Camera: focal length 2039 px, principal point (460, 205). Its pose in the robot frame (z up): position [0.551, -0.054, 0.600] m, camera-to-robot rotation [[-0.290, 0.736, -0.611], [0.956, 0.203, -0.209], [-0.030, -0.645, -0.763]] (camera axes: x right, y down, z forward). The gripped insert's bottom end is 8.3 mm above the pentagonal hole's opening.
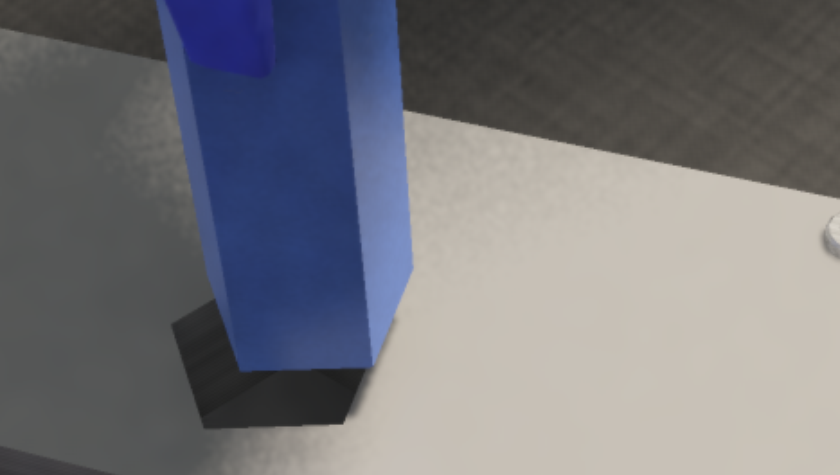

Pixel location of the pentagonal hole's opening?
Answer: (277, 349)
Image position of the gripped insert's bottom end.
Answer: (309, 297)
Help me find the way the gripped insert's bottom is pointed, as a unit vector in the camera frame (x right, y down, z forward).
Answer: [0.02, 0.66, 0.75]
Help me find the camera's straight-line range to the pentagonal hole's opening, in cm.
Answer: 21.7 cm
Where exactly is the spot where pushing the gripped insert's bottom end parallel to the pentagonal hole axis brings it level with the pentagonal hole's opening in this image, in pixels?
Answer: (316, 345)
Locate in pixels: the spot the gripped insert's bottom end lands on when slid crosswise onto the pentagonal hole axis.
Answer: (269, 301)
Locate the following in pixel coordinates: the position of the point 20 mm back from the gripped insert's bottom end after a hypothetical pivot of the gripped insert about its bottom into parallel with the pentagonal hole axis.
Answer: (291, 169)
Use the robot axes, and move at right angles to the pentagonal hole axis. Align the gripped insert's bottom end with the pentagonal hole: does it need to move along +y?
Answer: No
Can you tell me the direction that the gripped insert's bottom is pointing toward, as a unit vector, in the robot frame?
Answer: [0.02, 0.00, -1.00]
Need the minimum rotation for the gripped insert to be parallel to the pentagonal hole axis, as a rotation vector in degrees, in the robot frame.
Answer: [0, 1, 0]
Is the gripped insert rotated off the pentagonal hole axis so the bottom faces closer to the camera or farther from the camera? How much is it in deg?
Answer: 1° closer
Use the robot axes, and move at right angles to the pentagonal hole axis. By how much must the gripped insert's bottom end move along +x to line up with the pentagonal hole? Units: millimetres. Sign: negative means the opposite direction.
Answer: 2
